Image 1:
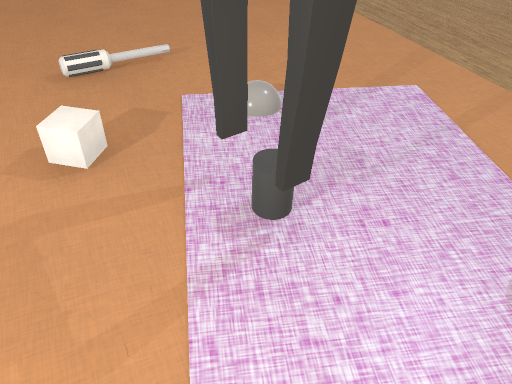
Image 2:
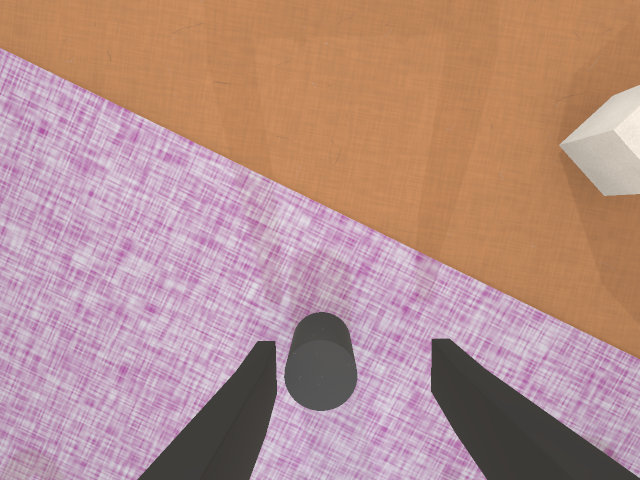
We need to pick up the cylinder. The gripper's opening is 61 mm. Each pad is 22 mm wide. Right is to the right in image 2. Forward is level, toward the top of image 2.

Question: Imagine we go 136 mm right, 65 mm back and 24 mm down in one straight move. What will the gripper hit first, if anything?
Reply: The cylinder
